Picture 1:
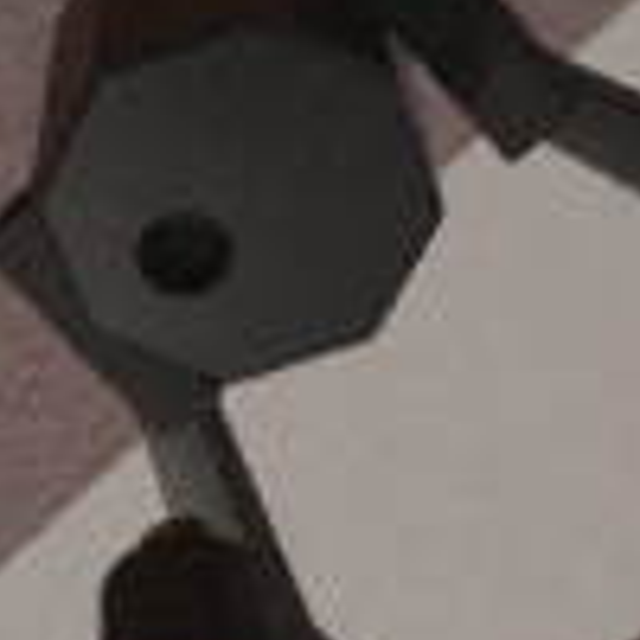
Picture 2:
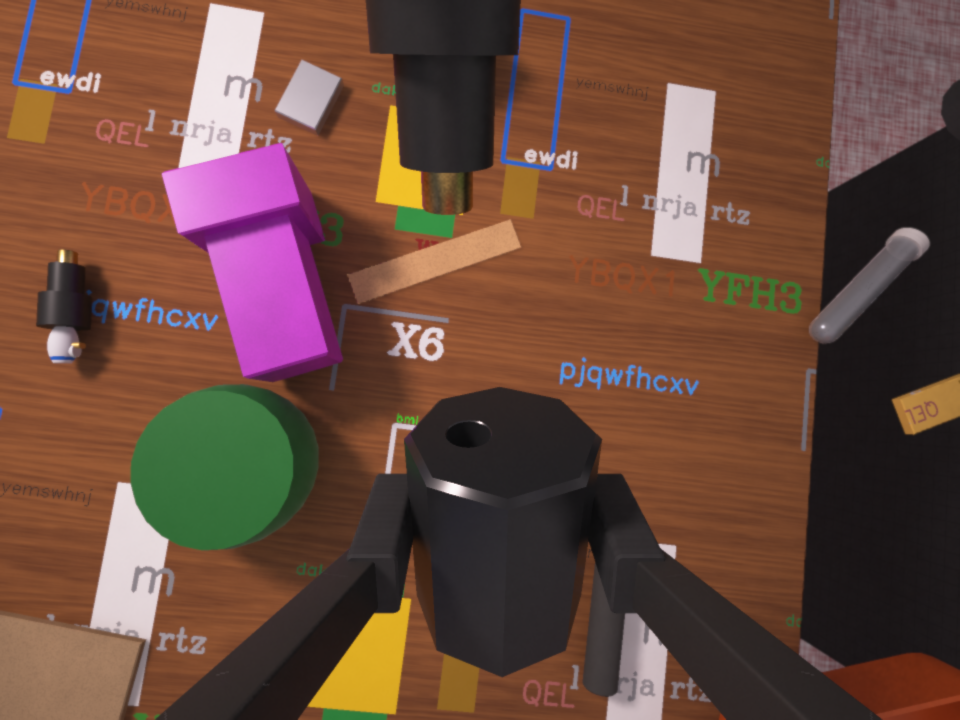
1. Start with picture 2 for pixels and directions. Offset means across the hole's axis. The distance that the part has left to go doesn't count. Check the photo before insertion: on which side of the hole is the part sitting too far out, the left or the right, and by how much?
The left, 3 mm
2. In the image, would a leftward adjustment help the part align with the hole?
No
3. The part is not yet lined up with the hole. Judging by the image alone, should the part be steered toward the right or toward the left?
Toward the right
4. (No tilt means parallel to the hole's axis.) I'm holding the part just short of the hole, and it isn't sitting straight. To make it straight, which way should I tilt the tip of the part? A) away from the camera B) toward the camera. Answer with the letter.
B
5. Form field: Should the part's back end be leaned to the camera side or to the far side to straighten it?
The back end should be leaned 3° to the far side.
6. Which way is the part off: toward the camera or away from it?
Toward the camera, 3 mm.
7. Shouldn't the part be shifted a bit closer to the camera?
No
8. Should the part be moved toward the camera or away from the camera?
away from the camera
